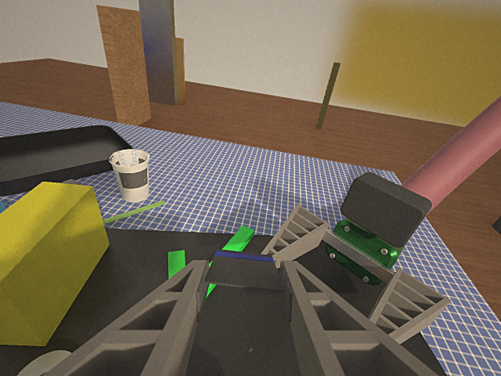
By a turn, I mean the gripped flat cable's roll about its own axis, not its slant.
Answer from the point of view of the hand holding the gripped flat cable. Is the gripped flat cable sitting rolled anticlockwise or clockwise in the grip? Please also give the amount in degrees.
6.6° clockwise

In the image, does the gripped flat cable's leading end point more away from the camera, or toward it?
away

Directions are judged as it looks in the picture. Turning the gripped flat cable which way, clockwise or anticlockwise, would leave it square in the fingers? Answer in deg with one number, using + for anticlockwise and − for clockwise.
+6.6

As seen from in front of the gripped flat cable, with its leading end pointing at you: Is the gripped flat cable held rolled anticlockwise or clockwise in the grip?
anticlockwise

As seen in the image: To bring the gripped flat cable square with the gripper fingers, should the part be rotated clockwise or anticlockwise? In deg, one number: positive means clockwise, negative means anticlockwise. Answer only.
-6.6
